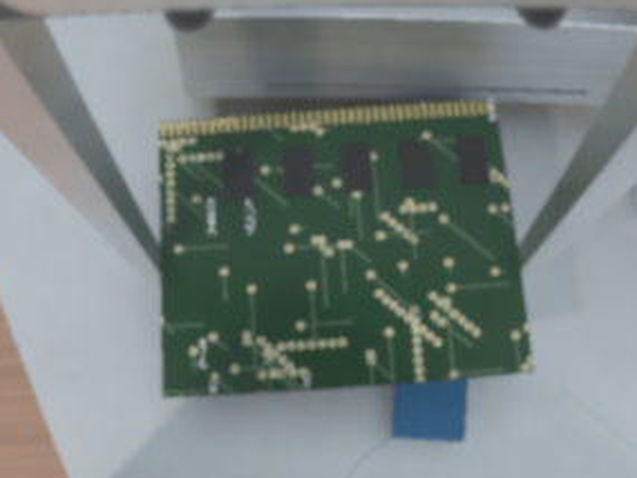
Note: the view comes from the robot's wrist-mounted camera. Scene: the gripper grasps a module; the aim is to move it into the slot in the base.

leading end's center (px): (327, 110)
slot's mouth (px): (433, 87)
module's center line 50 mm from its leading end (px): (344, 311)
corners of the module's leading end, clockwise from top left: (166, 121), (486, 99), (485, 102), (167, 124)
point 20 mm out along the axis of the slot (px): (439, 160)
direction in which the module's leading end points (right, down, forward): [-0.04, -0.94, 0.34]
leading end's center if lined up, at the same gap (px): (435, 115)
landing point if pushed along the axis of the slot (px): (327, 82)

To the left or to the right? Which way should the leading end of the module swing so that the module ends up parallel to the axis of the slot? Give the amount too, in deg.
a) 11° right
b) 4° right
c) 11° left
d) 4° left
b

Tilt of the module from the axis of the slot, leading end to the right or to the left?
left

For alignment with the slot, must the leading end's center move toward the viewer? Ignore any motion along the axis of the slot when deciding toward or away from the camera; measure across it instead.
no

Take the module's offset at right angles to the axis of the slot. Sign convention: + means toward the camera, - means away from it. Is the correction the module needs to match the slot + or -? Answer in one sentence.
The correction is -.

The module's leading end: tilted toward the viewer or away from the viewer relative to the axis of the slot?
toward

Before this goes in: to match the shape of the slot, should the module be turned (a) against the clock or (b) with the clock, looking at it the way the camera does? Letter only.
b
